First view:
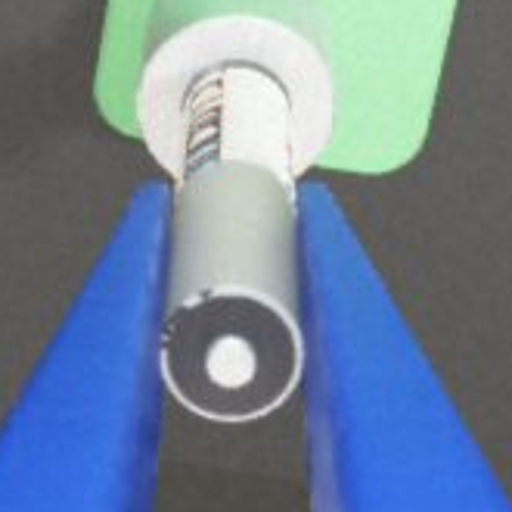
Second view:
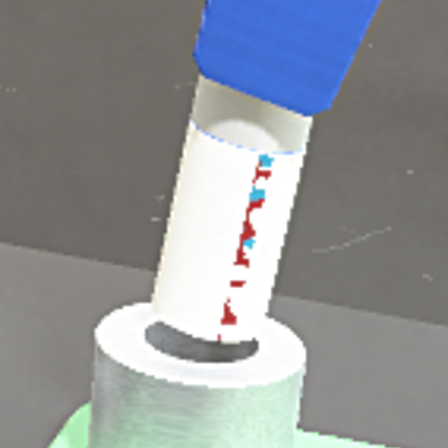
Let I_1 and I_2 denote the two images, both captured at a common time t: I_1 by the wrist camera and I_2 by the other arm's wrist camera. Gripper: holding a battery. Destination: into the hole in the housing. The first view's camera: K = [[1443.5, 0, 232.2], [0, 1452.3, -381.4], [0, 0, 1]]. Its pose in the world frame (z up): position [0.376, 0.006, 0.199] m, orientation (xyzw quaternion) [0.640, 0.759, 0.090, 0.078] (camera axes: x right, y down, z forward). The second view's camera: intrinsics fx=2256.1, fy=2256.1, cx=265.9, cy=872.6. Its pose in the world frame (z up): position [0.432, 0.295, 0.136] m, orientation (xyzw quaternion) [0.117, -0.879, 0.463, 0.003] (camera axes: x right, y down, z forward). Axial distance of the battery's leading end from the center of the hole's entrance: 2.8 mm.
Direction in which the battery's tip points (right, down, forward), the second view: [-0.23, 0.80, 0.56]
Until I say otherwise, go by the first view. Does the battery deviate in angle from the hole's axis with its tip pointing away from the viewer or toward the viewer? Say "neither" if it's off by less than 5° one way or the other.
Away
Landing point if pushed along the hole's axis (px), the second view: [203, 340]
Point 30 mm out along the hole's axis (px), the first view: [235, 257]
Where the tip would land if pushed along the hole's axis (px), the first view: [236, 106]
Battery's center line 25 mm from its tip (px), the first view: [234, 220]
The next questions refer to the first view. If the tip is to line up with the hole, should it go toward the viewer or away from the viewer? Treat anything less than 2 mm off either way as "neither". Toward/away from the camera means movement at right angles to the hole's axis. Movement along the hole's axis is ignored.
neither
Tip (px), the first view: [236, 118]
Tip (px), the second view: [206, 319]
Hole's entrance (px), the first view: [236, 108]
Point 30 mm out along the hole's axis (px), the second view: [225, 103]
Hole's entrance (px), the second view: [201, 339]
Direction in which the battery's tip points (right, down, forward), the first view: [0.01, -0.12, 0.99]
